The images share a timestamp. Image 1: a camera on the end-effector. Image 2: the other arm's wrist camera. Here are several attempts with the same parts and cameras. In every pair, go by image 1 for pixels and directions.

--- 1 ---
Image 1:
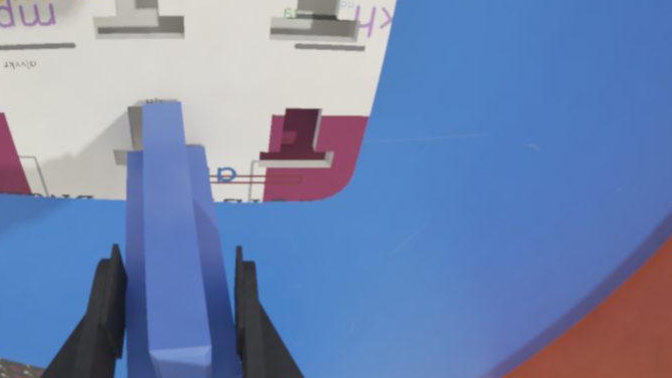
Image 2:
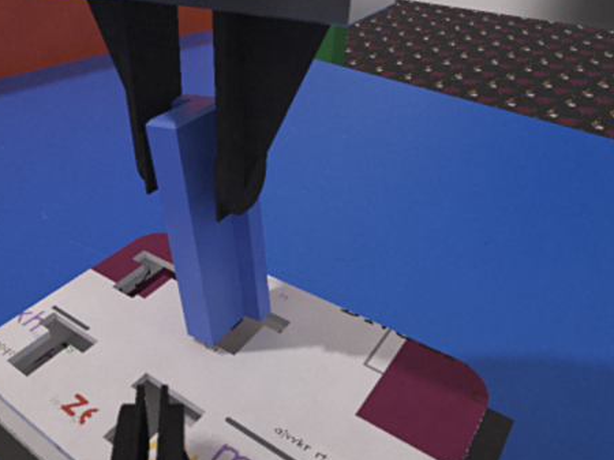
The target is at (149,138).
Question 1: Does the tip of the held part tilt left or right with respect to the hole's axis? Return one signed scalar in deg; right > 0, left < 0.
-7.2
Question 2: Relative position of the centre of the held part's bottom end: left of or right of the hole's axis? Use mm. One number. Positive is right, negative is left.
4.3
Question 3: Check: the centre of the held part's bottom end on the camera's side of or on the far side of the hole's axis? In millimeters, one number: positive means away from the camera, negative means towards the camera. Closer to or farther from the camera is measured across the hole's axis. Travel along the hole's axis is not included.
-4.7
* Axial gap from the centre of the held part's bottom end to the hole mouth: 1.9 mm

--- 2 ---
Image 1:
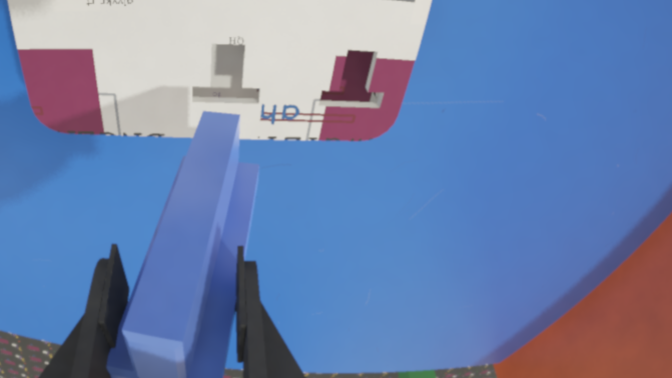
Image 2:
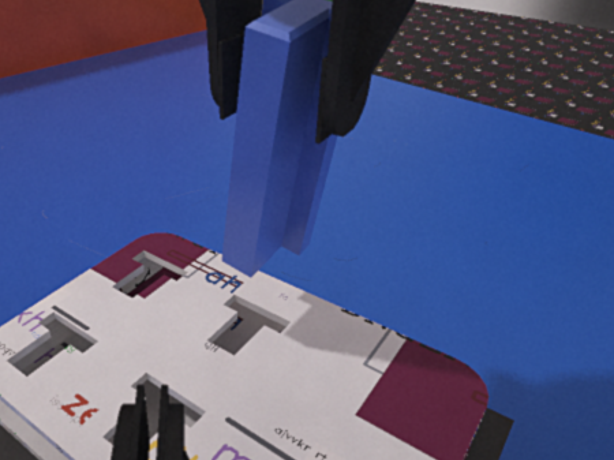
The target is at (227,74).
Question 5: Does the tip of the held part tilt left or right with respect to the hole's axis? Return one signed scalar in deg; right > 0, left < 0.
9.7
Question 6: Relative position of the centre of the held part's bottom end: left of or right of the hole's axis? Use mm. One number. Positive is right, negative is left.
-2.0
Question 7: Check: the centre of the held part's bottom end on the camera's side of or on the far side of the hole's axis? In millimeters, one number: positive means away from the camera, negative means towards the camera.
5.4
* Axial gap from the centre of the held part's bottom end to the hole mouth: 29.0 mm

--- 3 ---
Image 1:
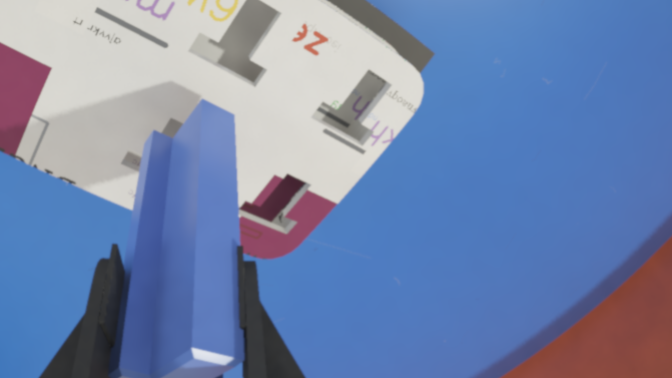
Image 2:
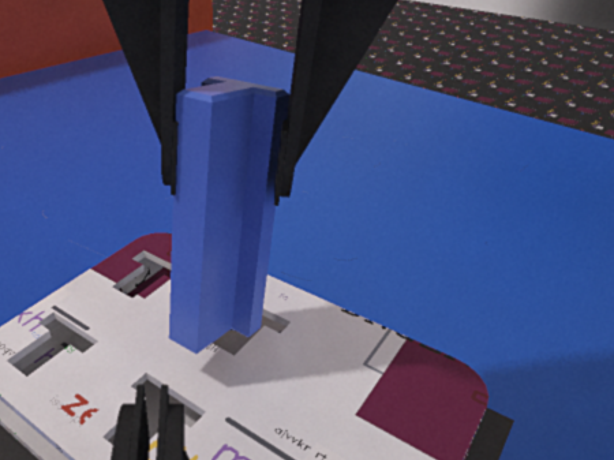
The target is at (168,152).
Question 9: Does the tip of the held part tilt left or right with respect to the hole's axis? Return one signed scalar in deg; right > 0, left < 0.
3.9
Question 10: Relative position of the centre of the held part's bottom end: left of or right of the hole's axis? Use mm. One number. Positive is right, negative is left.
9.1
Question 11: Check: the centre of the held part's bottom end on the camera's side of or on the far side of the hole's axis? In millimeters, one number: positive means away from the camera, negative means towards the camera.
-14.2
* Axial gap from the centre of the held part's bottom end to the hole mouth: 10.5 mm

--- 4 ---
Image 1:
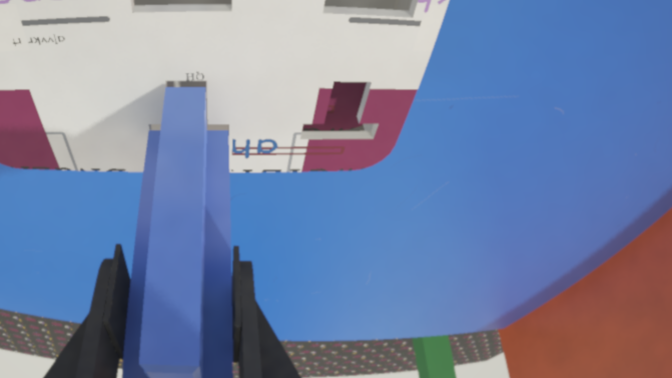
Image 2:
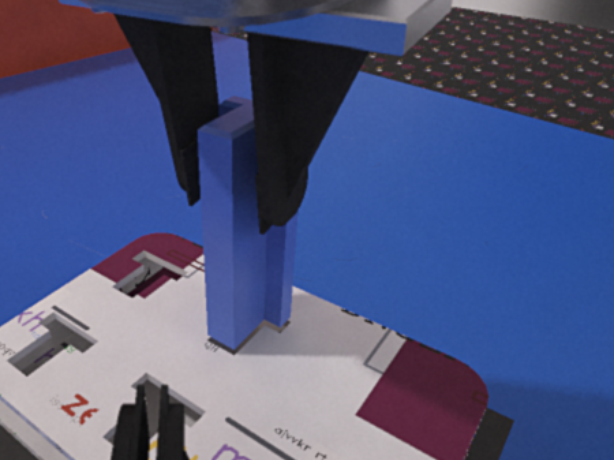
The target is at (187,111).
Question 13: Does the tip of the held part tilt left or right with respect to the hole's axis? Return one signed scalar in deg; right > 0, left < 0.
0.0
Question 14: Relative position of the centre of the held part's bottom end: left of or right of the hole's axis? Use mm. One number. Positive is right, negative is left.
0.0
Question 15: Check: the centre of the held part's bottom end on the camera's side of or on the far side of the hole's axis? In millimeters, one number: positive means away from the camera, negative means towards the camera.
0.0
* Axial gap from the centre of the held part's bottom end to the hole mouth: 1.1 mm
